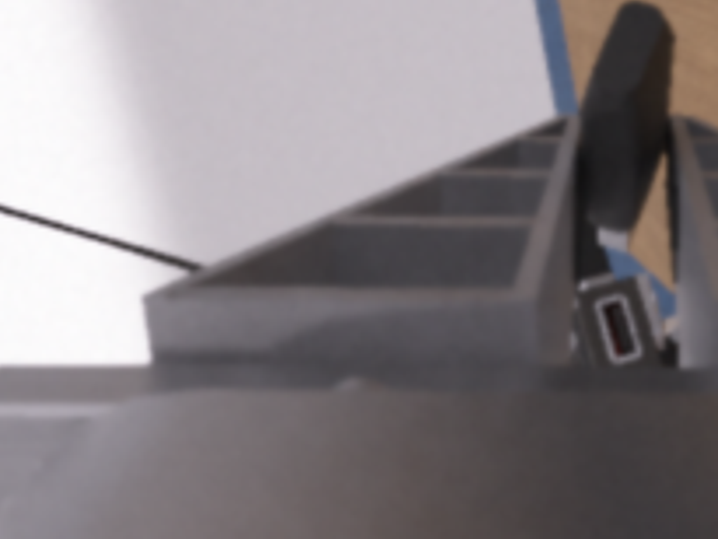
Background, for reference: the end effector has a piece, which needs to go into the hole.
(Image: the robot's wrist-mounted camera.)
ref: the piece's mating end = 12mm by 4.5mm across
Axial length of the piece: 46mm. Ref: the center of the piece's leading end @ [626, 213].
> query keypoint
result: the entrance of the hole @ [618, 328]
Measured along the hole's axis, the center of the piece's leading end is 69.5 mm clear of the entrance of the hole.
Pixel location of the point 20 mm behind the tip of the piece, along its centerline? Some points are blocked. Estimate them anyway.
[627, 151]

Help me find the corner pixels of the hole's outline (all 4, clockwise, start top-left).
[599, 304], [621, 298], [637, 353], [615, 359]

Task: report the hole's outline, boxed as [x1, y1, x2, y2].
[599, 298, 637, 359]

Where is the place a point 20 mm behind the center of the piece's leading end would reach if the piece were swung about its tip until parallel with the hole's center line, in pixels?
[627, 151]

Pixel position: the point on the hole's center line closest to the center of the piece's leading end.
[617, 183]

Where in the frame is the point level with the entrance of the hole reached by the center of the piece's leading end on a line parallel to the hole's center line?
[625, 352]

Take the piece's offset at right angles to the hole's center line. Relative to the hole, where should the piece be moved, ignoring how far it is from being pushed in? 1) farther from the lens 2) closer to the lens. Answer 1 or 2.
1

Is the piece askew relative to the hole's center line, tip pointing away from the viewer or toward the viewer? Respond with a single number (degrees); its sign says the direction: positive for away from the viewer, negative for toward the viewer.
0

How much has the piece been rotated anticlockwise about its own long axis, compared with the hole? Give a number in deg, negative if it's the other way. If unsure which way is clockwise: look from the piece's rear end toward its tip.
-35

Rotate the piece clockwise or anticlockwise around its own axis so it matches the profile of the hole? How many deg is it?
35° anticlockwise

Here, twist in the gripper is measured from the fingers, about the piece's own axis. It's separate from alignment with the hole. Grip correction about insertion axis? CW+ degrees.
-19°

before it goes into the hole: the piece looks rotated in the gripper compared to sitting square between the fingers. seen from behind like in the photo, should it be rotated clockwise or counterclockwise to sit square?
counterclockwise

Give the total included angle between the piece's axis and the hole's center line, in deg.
0
